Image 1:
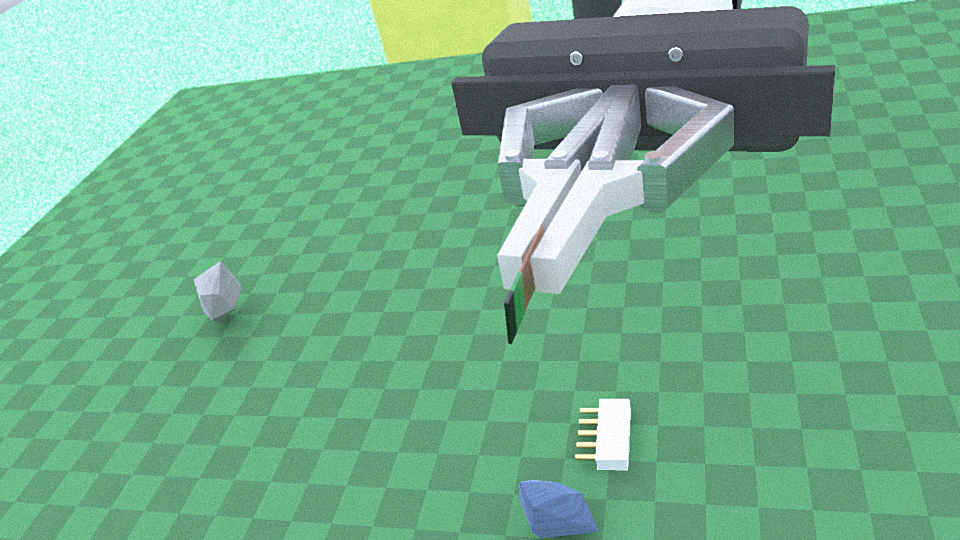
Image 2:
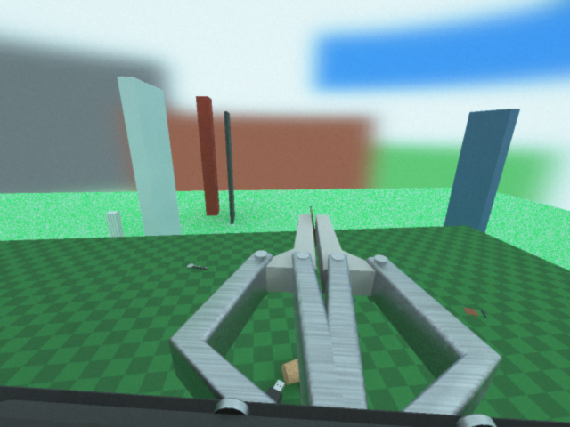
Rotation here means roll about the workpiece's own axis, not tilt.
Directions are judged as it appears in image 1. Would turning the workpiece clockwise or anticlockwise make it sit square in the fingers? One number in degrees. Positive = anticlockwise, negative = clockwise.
10
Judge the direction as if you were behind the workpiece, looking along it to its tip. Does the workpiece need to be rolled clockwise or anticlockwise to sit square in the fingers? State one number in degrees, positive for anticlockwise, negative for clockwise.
-10
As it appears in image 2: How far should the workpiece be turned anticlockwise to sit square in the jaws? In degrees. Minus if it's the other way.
-10
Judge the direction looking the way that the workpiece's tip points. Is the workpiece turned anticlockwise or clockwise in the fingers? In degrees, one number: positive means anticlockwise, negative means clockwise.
10
